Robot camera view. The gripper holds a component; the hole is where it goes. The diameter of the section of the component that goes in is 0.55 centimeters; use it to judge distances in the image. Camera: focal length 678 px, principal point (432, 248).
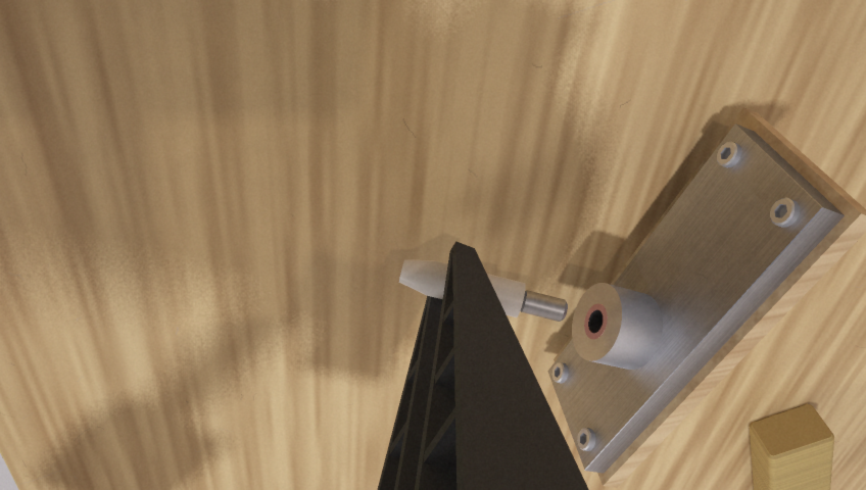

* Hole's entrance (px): (595, 321)
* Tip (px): (565, 311)
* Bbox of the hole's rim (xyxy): [588, 309, 603, 333]
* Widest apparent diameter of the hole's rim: 24 px
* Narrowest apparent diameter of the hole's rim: 14 px
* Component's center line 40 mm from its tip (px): (402, 270)
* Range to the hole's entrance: 17.0 cm
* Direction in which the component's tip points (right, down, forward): [0.97, 0.24, 0.00]
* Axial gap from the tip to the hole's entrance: 0.0086 m
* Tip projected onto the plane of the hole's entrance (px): (594, 318)
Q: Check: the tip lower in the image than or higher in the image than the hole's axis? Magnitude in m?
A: Higher, 0.0006 m
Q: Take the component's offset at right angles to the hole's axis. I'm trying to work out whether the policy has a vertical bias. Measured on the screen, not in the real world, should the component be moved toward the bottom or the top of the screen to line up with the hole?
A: Bottom
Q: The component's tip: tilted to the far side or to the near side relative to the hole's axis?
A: Near side
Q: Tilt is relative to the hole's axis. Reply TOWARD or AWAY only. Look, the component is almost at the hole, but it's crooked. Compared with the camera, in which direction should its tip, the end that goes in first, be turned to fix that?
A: AWAY
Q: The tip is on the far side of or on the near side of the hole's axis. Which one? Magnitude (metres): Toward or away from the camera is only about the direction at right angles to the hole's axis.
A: Far side, 0.0007 m
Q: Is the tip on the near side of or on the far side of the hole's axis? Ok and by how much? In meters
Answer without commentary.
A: Far side, 0.0007 m
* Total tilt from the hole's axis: 21°
